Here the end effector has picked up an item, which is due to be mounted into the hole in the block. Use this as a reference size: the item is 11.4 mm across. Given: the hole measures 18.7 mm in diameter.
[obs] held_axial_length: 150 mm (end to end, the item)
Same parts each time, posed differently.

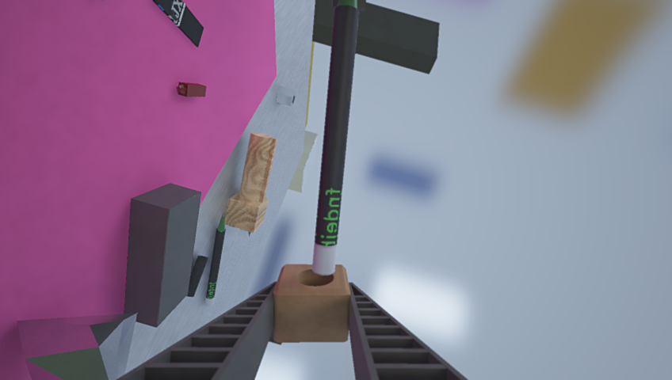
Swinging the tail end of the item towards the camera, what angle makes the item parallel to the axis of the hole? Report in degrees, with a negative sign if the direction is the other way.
+3.3
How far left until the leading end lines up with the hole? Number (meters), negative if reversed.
+0.004
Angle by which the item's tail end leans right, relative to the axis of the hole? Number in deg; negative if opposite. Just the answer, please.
+3.8
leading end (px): [323, 271]
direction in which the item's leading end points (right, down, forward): [-0.09, 0.99, 0.10]

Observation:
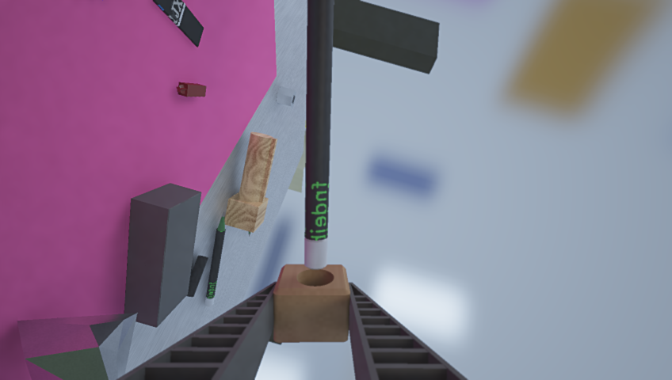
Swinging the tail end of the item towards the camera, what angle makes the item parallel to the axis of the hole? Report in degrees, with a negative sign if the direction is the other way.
0.0
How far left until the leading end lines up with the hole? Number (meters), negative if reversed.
0.000
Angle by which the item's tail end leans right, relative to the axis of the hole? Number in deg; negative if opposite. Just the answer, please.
0.0
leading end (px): [315, 265]
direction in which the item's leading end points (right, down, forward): [-0.03, 0.99, 0.16]

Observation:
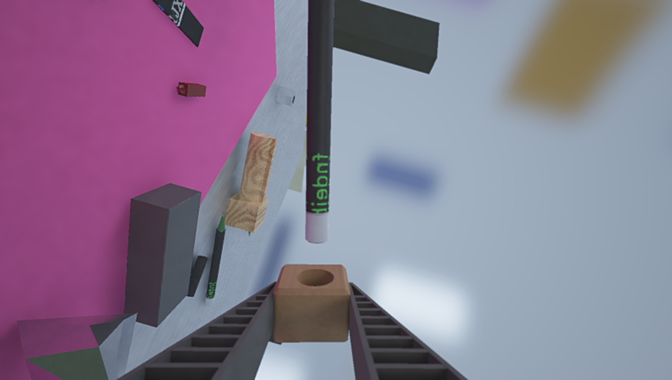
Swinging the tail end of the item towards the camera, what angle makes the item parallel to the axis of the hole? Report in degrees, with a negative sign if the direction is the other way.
+0.7
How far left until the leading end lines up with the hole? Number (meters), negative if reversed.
0.000
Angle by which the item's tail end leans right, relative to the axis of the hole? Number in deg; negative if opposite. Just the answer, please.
0.0
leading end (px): [316, 240]
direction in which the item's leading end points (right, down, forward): [-0.03, 0.99, 0.15]

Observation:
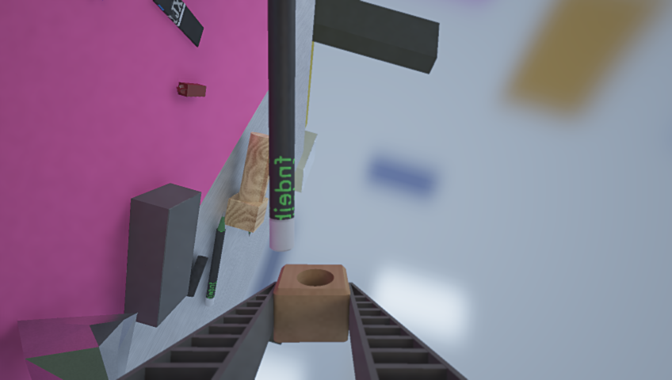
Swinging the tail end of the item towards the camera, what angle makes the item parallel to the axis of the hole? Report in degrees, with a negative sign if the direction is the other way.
+0.5
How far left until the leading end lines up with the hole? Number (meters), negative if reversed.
-0.016
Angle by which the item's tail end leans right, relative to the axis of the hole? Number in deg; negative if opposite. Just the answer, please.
0.0
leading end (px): [282, 248]
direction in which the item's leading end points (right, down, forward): [-0.03, 0.99, 0.15]

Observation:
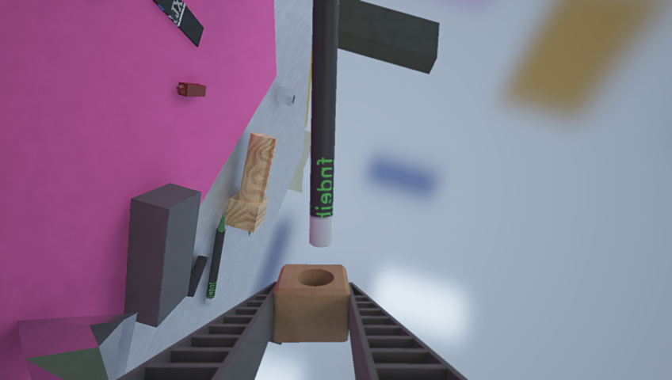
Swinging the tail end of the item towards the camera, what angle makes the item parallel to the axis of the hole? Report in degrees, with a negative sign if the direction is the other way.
0.0
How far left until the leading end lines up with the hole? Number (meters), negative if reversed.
+0.002
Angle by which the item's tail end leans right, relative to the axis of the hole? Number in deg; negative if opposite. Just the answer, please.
0.0
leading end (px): [320, 244]
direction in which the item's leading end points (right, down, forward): [-0.03, 0.99, 0.16]

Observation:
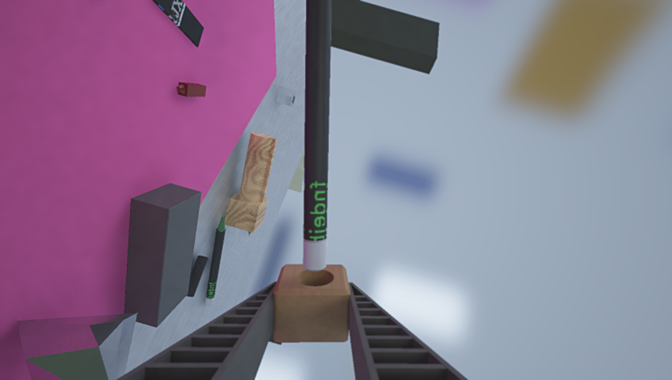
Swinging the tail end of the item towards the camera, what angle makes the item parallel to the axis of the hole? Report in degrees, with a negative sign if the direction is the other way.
+2.9
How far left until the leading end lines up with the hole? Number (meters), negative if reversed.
-0.001
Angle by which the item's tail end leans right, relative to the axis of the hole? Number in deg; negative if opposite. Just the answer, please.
-0.1
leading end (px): [314, 267]
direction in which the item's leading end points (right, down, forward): [-0.02, 0.99, 0.11]

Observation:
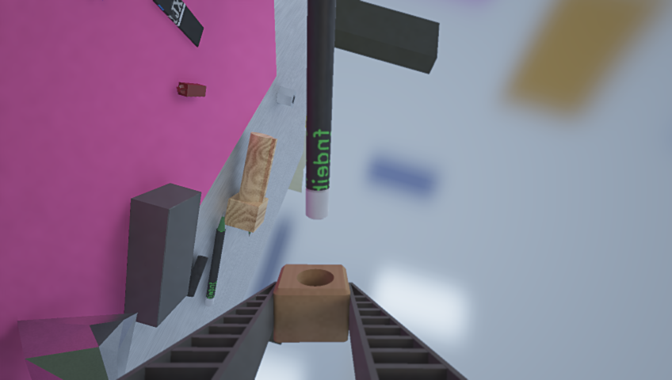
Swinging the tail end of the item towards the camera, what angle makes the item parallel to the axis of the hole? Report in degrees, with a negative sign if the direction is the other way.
-8.8
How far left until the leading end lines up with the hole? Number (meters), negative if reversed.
0.000
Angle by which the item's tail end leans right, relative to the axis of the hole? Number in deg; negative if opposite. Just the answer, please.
+0.1
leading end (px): [316, 215]
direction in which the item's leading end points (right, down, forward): [-0.04, 0.95, 0.31]

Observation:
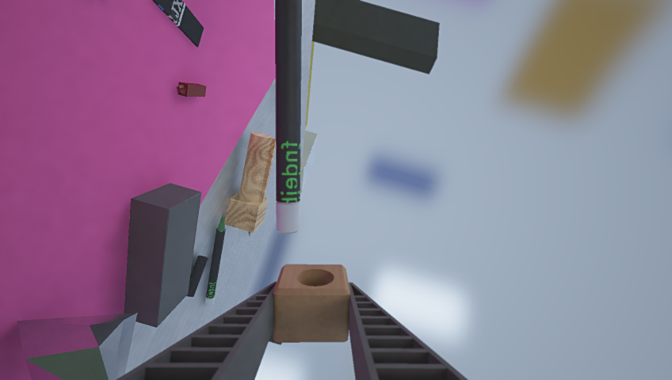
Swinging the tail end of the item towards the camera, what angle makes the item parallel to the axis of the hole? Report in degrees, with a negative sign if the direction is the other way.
0.0
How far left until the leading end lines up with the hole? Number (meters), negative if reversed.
-0.014
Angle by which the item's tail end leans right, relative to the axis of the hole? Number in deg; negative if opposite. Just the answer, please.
0.0
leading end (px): [288, 230]
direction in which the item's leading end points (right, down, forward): [-0.03, 0.99, 0.16]
